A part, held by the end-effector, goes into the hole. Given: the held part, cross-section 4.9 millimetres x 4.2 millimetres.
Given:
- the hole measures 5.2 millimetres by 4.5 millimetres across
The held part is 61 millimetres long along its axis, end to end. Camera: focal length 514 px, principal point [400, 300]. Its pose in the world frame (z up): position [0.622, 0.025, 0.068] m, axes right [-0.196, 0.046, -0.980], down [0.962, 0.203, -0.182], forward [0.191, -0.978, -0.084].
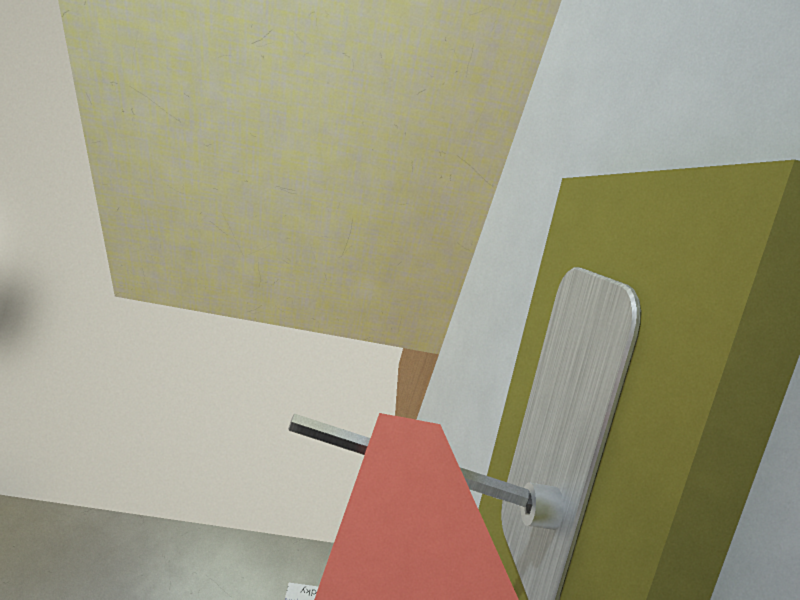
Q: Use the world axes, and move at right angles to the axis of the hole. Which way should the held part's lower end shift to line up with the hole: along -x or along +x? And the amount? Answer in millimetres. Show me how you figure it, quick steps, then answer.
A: Move down in the image ≈ 1.2 mm, along [0.86, 0.50, 0.00]
Move farther from the camera ≈ -0.3 mm, along [0.50, -0.86, 0.00]
x: 1.2 × 0.86 + -0.3 × 0.5 = 0.9 mm
Final answer: 0.9 mm +x
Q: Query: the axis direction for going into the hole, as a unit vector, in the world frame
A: [0.00, 0.00, -1.00]
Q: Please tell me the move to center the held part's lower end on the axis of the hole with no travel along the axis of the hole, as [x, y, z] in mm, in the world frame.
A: [0.9, 0.9, 0.0]
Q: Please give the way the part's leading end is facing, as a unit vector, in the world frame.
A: [0.12, 0.08, -0.99]
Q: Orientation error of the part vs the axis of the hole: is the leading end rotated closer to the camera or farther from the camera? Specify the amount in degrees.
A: 0 deg
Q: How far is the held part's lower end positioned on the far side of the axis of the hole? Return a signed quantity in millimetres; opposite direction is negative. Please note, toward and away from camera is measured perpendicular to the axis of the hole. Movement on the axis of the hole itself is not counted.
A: 0.3
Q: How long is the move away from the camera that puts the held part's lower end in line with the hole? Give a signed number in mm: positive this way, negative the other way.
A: -0.3
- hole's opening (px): [528, 503]
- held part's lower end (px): [526, 498]
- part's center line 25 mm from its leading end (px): [430, 467]
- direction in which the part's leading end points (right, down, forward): [0.95, 0.32, 0.03]
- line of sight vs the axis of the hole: 69 deg
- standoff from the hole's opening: 0.4 mm
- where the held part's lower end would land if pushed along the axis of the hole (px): [527, 498]
